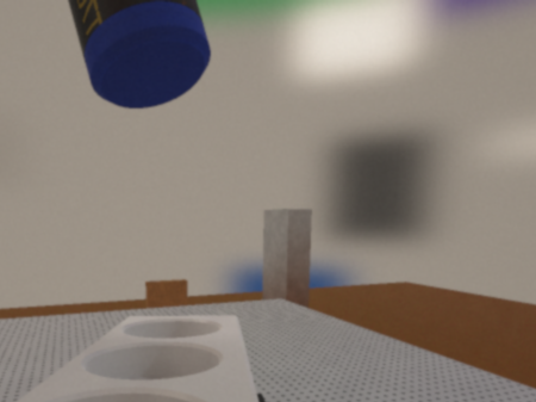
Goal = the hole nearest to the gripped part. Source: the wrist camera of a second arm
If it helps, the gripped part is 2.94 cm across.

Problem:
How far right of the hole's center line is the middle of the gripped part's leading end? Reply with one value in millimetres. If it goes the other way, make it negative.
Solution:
+2
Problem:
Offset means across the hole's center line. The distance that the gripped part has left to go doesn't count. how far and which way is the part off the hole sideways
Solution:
2 mm right
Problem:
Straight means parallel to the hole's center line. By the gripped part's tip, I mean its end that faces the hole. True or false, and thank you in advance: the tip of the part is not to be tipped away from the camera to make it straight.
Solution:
False
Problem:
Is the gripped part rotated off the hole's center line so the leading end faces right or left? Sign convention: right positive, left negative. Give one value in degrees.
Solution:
+13.6
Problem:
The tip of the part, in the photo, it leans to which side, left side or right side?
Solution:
right
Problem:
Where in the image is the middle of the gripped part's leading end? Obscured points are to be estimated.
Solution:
[153, 78]
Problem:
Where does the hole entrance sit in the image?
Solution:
[153, 357]
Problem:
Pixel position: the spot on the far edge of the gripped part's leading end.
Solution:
[155, 106]
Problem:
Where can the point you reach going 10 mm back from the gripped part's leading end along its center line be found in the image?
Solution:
[142, 40]
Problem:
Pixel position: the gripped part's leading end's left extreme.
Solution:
[101, 90]
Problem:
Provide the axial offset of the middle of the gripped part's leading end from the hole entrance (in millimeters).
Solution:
68
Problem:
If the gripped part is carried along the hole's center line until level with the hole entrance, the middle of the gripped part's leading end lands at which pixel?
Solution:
[161, 358]
